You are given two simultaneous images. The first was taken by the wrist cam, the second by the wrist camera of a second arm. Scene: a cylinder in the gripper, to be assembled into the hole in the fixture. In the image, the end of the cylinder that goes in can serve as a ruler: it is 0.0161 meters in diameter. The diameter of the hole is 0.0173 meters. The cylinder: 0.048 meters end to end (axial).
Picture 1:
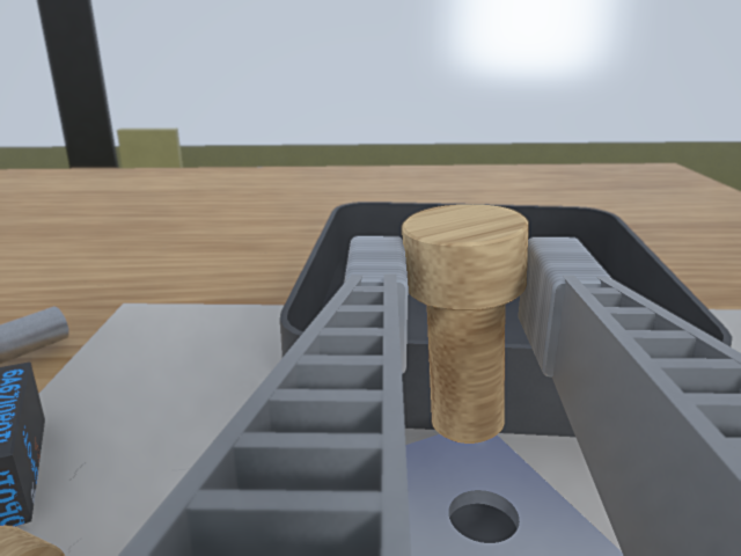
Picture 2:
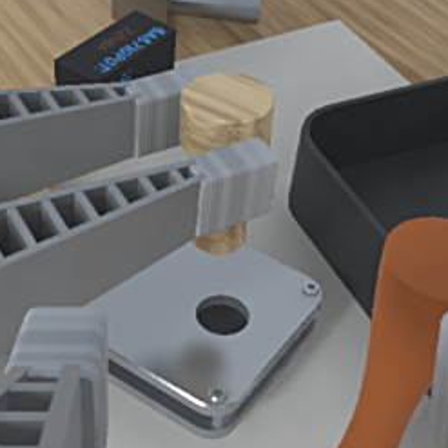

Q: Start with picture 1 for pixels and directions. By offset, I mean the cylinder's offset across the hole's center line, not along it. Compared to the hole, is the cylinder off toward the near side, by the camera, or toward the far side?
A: Toward the near side, 2.4 mm.
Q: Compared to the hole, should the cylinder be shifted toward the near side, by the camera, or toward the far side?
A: Toward the far side, 2.4 mm.
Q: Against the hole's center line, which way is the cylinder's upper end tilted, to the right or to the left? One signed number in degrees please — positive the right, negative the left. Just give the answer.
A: -4
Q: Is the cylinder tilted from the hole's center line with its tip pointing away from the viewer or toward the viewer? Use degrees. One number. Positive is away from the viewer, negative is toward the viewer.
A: +1
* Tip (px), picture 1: (467, 422)
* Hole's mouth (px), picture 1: (483, 515)
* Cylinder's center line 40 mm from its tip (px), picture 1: (464, 259)
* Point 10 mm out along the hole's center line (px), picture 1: (486, 483)
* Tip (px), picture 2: (218, 239)
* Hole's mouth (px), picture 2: (222, 314)
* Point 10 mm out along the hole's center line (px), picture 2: (225, 293)
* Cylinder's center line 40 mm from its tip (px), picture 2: (225, 122)
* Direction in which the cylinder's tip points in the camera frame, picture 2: [0.01, 0.68, 0.73]
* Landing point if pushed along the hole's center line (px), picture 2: (210, 303)
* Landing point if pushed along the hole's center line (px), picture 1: (460, 519)
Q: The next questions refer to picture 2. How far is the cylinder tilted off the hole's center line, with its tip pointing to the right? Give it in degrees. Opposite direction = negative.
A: +3
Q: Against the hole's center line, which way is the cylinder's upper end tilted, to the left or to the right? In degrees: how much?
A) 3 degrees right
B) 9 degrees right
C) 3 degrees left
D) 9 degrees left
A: C
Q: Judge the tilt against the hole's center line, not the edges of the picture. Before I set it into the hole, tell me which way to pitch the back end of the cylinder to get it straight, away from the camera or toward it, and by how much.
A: Toward the camera by 3°
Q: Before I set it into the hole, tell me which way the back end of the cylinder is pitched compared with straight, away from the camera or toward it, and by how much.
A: Away from the camera by 3°
